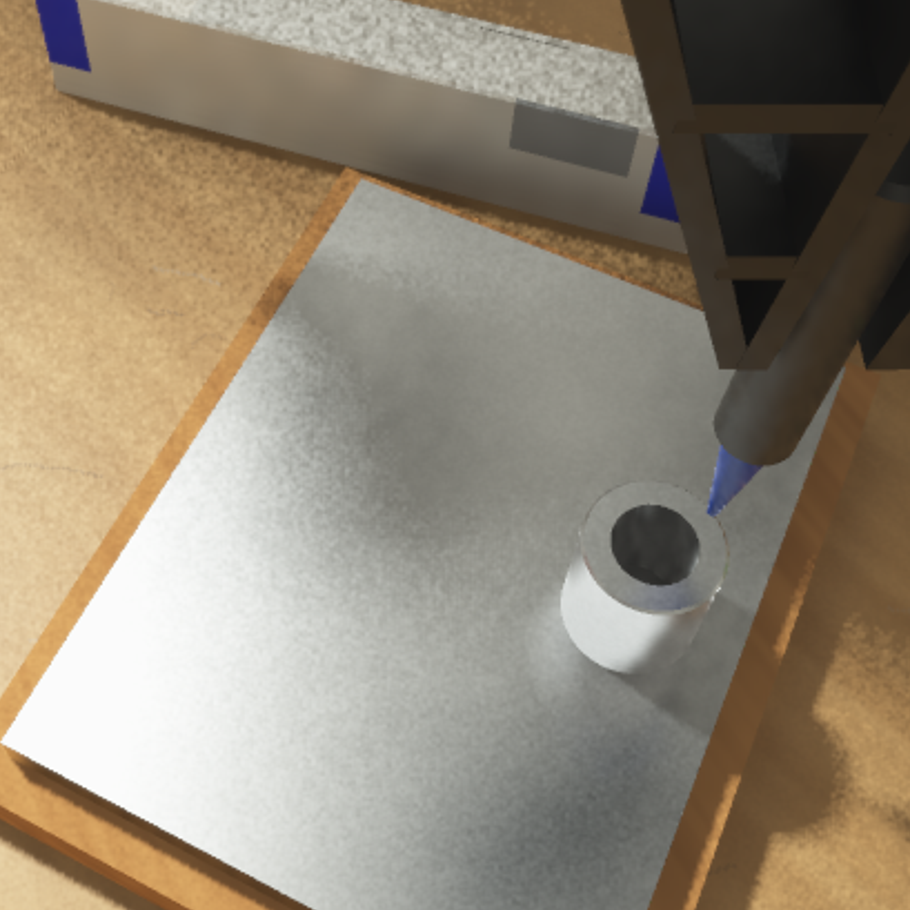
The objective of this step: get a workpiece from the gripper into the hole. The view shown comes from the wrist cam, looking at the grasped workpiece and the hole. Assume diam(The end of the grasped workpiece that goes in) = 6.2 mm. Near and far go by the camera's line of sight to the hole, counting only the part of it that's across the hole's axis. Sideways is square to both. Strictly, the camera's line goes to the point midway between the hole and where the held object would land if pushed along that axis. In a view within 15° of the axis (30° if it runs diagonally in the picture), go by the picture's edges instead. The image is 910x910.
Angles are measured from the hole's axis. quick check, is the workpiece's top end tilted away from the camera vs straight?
yes
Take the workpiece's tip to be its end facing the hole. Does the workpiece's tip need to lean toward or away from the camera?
It needs to lean away from the camera.
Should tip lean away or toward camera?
away
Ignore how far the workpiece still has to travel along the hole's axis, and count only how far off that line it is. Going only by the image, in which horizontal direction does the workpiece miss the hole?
Rightward
